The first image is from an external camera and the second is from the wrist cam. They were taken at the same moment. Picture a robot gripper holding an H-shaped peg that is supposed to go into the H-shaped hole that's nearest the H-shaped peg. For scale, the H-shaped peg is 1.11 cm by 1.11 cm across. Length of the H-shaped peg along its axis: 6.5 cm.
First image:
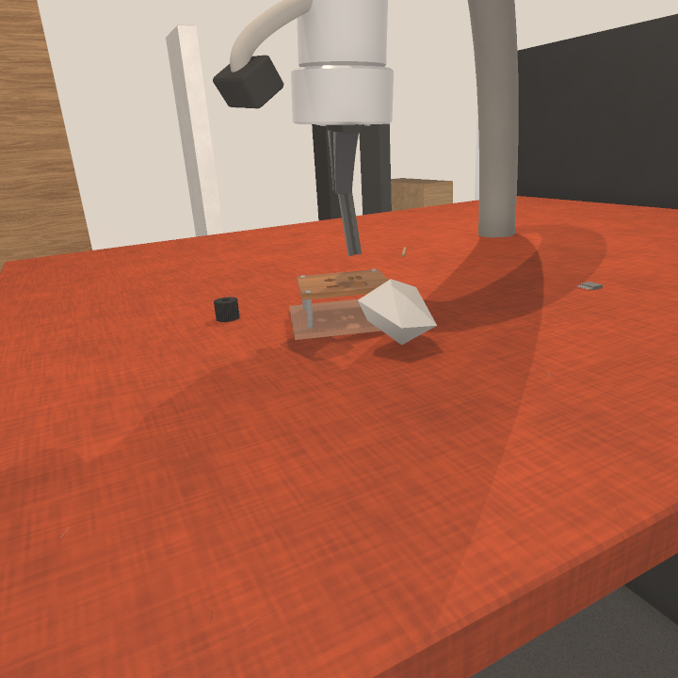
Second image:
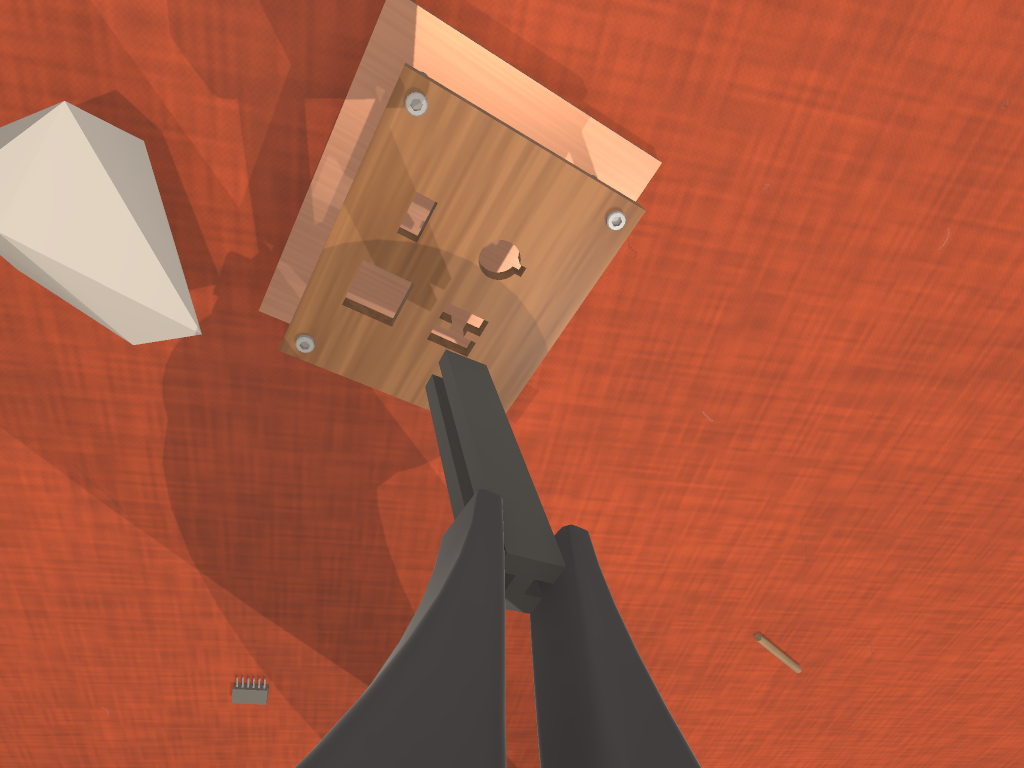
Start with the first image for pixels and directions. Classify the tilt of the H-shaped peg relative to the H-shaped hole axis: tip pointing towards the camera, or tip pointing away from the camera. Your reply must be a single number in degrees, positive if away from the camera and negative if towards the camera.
-5
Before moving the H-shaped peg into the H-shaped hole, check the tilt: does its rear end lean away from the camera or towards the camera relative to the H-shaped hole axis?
away
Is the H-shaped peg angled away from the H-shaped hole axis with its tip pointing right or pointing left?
right
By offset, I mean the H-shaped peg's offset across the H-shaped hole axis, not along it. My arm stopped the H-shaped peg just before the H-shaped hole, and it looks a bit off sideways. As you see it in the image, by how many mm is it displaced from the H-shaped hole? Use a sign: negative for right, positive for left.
-1 mm
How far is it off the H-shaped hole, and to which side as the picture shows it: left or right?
1 mm to the right
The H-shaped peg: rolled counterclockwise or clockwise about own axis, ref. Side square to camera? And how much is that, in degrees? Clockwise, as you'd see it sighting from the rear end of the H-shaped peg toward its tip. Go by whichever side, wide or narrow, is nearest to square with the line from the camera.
Hard to tell from this view: somewhere between 5° clockwise and 33° counterclockwise. A closer look or another angle would help.
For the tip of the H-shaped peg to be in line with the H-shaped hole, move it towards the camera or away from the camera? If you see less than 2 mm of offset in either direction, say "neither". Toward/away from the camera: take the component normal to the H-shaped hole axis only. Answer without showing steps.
neither
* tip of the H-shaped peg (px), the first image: (354, 254)
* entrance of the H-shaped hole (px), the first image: (354, 277)
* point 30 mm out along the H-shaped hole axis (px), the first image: (353, 245)
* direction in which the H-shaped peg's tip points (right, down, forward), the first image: [0.16, 0.95, 0.26]
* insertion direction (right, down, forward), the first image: [0.06, 0.94, 0.35]
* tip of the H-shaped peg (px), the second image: (455, 375)
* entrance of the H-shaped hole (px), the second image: (457, 330)
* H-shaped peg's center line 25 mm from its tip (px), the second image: (474, 436)
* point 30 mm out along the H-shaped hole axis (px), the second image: (461, 393)
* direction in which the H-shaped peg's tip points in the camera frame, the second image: [-0.23, -0.52, 0.83]
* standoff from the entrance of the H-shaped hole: 22 mm
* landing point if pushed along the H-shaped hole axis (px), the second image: (454, 332)
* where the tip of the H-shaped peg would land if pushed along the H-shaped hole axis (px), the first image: (355, 277)
